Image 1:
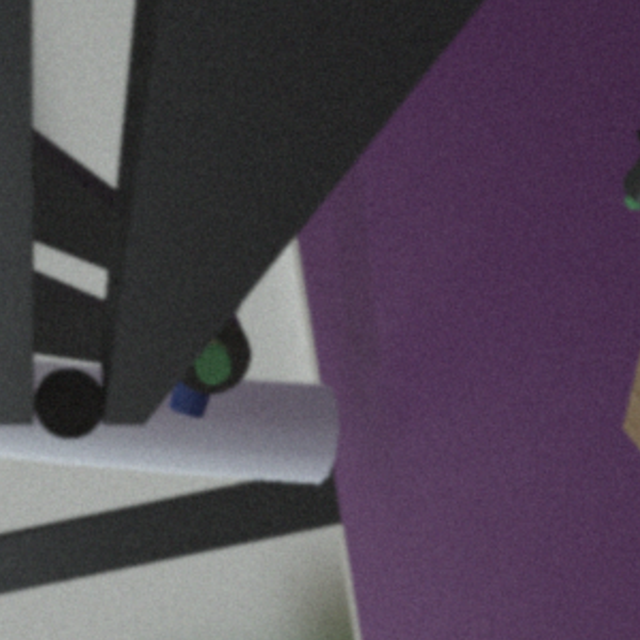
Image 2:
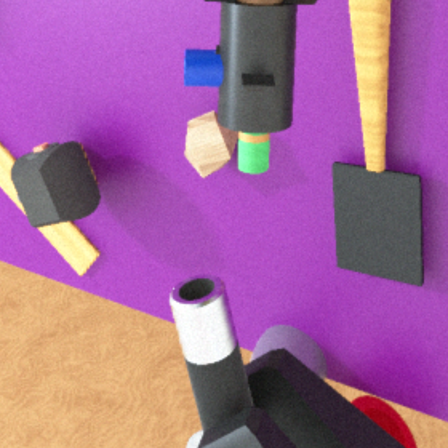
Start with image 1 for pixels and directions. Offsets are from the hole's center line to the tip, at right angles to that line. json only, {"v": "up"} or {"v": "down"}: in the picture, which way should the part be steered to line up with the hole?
{"v": "down"}
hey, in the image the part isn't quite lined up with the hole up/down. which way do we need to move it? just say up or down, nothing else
down
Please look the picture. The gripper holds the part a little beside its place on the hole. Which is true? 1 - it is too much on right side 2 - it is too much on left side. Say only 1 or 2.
1
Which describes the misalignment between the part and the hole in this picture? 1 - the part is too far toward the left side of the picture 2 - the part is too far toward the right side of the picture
2
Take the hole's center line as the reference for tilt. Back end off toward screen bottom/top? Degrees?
Toward screen top, 12°
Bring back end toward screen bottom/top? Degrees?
Toward screen bottom, 12°
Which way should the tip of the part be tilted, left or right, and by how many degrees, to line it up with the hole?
Right, 6 degrees
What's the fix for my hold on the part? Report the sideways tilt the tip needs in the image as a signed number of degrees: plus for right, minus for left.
6°
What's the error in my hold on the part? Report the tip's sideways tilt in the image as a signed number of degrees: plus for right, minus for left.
-6°
